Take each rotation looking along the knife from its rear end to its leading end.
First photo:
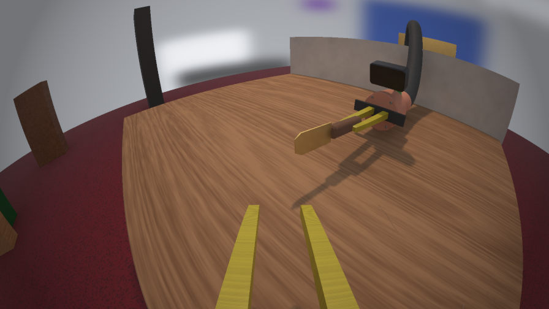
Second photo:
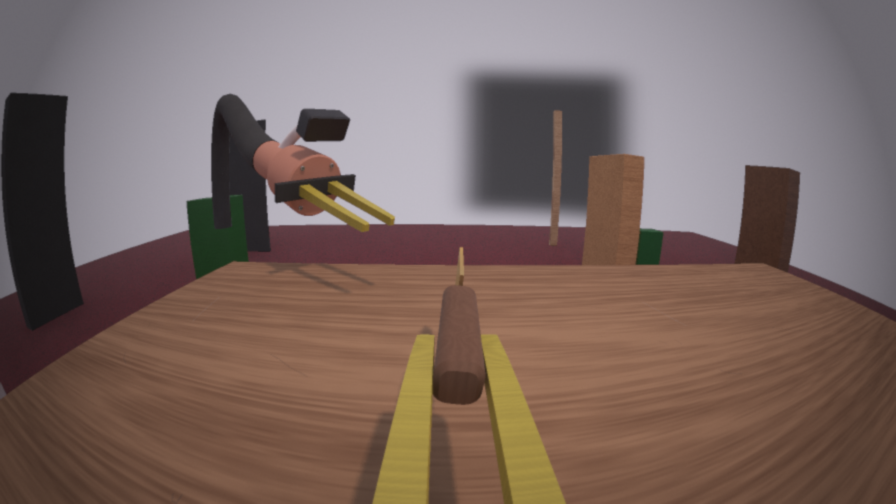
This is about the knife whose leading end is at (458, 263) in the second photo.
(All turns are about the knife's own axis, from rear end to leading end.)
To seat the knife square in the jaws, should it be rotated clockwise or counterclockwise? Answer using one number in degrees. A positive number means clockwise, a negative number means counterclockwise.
-6
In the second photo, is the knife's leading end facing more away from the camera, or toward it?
away
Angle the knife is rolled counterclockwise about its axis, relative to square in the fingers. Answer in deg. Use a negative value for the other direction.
-6
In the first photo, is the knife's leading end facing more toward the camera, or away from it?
toward
